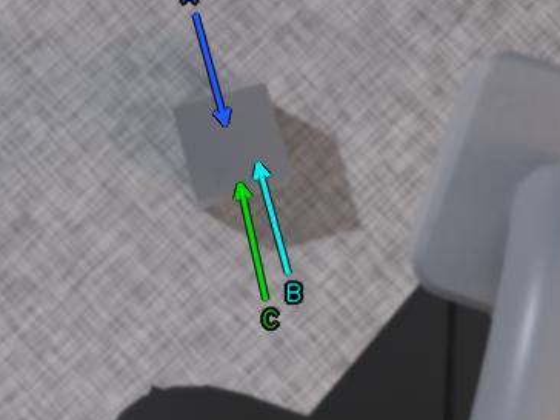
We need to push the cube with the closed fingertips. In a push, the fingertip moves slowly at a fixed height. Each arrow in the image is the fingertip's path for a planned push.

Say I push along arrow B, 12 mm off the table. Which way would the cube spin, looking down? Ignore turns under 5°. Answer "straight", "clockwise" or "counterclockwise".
counterclockwise

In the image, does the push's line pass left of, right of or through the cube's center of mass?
Right of it

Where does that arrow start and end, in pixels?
From (287, 272) to (258, 164)
